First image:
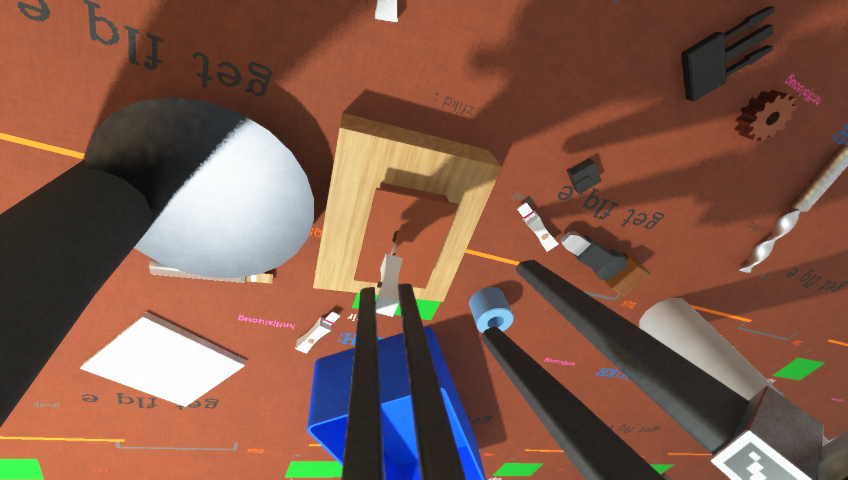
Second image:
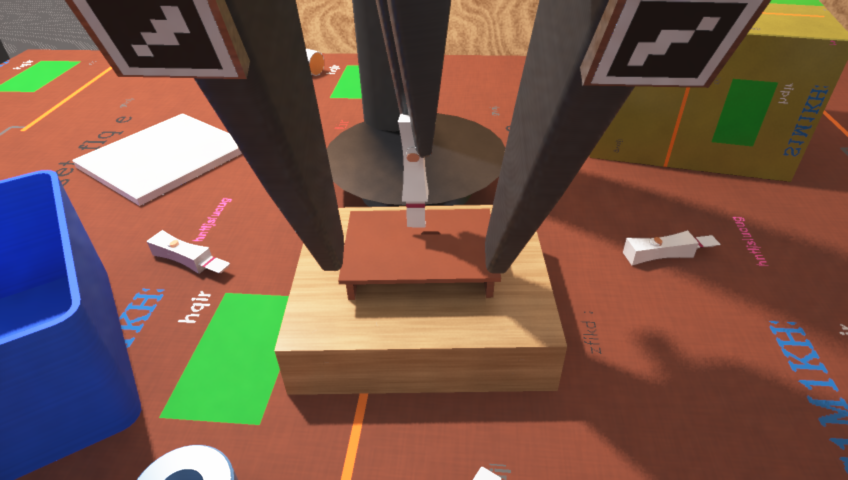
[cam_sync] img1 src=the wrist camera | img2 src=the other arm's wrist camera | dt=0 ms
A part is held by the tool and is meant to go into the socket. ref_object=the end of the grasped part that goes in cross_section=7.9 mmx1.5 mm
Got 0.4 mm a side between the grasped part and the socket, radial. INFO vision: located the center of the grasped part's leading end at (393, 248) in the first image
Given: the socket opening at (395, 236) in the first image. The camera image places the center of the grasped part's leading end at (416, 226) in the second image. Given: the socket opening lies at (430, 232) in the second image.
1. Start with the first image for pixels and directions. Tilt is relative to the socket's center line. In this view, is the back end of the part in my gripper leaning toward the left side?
Yes
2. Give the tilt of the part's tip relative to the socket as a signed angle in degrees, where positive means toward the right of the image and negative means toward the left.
+9°
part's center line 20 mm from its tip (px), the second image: (415, 184)
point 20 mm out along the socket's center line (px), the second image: (430, 194)
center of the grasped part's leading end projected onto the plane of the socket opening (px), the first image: (393, 245)
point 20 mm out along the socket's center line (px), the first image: (398, 257)
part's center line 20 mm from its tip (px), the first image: (390, 269)
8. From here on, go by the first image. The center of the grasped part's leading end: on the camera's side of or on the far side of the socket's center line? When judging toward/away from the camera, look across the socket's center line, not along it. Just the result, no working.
far side
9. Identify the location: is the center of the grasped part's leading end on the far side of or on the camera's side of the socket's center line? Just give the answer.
far side
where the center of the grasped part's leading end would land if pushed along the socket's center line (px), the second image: (416, 233)
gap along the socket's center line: 4 mm
